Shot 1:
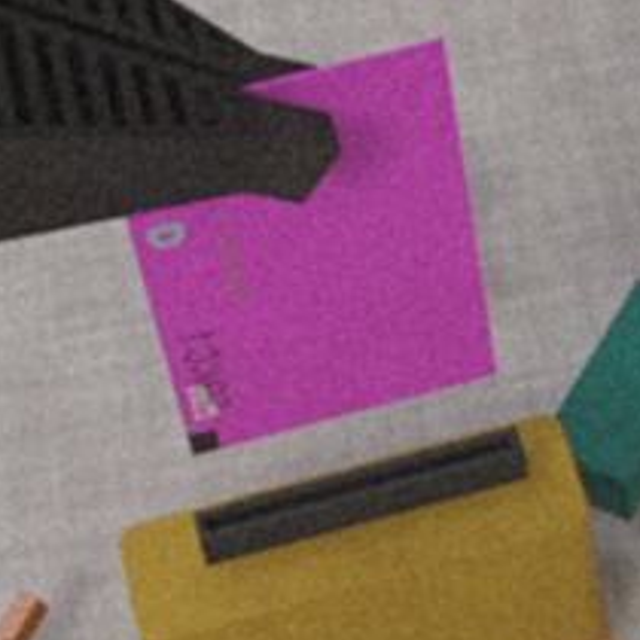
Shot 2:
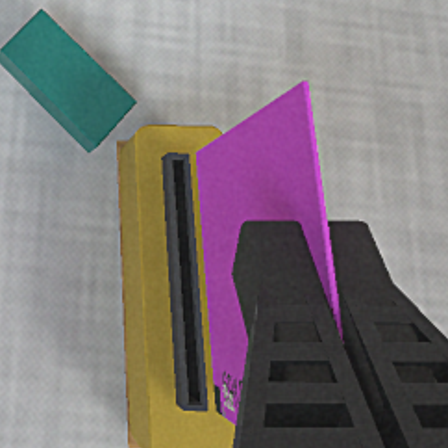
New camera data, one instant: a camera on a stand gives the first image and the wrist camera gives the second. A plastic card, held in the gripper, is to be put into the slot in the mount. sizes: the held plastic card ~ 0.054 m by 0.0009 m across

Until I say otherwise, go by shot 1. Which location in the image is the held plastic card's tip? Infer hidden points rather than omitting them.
(345,414)
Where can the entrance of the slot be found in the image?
(359,482)
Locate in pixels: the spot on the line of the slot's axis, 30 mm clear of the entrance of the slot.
(337,381)
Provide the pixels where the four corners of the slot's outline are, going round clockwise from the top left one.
(203,517), (509,434), (513,446), (206,530)
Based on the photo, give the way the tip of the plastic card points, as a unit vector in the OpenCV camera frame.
[0.07, 0.68, 0.73]
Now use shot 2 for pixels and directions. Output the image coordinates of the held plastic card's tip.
(206,274)
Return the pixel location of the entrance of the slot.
(186,274)
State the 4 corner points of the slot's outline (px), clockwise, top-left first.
(173,159), (183,159), (200,402), (189,402)
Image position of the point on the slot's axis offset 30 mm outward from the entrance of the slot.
(211,274)
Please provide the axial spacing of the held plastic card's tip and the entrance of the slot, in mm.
21.5 mm
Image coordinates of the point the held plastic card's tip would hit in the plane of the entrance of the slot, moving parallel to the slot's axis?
(189,273)
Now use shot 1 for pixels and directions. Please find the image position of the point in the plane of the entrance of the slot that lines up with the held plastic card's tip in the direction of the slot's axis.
(361,485)
